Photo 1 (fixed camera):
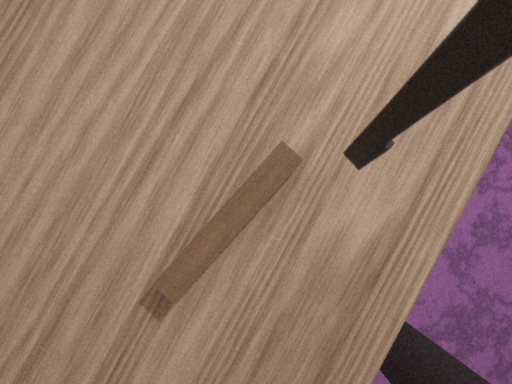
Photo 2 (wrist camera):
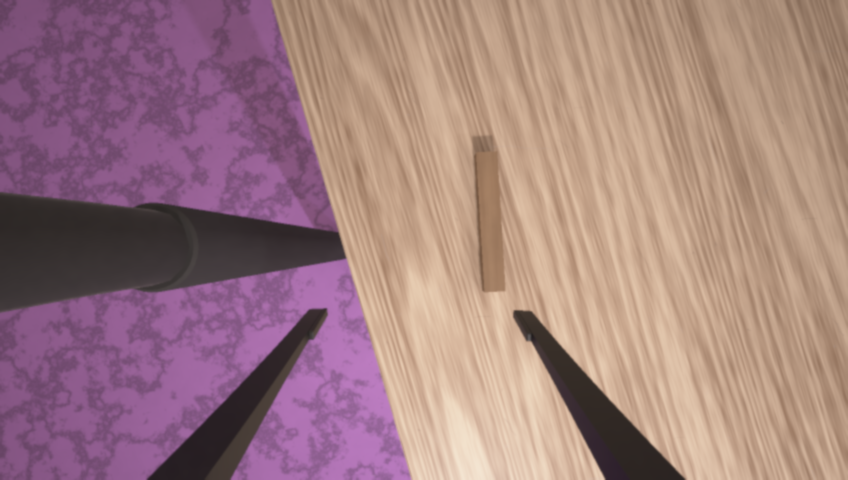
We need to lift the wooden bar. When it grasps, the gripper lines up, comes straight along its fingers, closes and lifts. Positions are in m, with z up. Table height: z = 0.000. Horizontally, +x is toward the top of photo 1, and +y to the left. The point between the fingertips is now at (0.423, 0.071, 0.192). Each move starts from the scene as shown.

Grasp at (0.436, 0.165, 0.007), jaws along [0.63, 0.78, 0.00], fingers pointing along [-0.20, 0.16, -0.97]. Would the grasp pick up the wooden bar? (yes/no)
yes

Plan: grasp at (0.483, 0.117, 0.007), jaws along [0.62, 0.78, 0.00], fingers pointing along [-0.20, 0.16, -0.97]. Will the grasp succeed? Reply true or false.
true

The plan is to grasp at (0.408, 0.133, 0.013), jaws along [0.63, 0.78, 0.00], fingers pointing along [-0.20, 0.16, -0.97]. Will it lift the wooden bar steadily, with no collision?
No.

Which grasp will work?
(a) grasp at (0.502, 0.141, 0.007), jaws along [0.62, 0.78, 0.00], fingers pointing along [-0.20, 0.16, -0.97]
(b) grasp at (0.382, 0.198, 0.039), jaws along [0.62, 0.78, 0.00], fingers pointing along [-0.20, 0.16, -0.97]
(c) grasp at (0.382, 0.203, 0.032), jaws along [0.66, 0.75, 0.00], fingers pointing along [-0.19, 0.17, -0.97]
(a)

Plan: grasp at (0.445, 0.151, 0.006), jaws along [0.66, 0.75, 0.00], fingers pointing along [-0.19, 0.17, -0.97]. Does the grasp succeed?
Yes.

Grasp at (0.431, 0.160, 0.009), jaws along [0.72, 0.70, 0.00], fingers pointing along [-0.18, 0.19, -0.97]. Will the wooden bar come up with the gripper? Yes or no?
Yes

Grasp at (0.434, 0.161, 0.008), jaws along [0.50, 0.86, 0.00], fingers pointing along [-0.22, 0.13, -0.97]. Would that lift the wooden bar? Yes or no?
Yes

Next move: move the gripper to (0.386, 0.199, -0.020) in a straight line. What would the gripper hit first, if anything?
The table

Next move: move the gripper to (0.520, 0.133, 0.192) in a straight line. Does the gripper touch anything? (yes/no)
no

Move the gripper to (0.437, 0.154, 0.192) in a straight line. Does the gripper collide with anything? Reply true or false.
false
